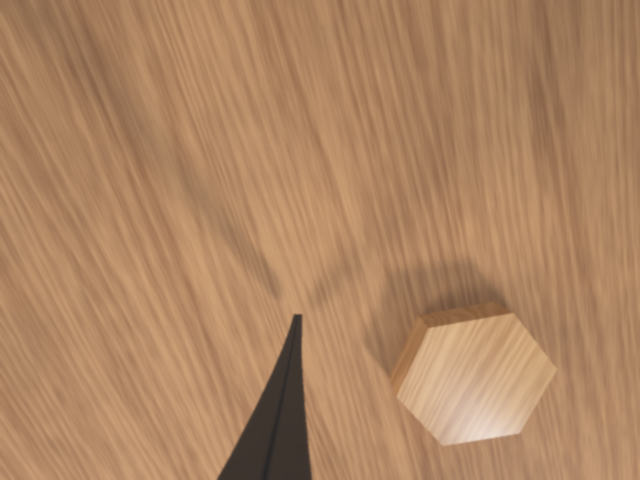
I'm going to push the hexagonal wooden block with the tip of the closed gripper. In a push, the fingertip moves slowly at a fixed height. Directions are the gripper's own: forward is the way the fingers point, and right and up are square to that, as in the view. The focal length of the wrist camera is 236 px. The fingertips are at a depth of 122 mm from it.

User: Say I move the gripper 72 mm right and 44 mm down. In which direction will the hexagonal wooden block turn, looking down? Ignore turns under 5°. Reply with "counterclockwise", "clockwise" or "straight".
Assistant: counterclockwise
